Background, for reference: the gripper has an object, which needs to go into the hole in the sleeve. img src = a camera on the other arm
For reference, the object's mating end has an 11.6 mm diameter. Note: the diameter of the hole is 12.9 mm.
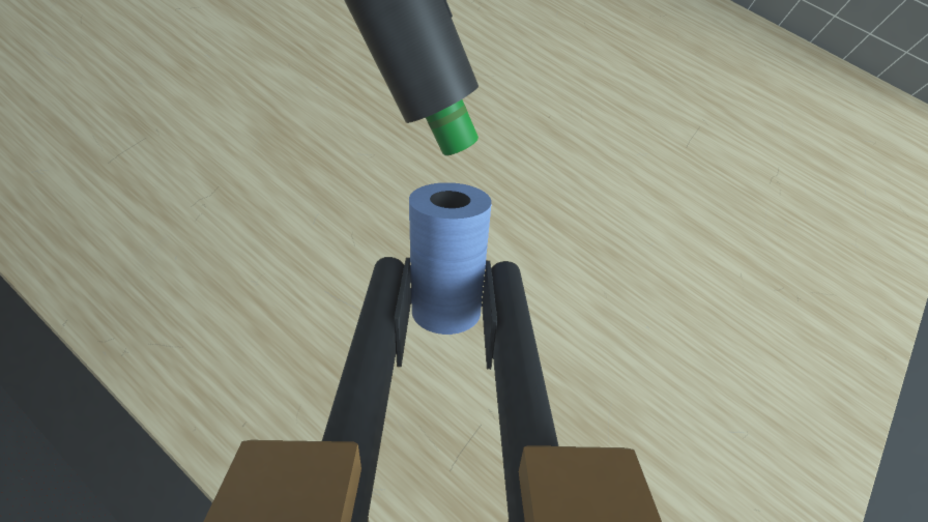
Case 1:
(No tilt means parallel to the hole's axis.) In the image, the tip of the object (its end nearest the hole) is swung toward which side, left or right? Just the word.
right

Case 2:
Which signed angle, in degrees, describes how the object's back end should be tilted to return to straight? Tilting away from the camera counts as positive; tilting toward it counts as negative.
-4°

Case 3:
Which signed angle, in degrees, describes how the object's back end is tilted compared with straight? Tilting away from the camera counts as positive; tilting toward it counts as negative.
+4°

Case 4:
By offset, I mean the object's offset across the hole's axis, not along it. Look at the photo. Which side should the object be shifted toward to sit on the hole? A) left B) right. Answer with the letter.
A

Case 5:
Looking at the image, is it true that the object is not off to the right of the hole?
No
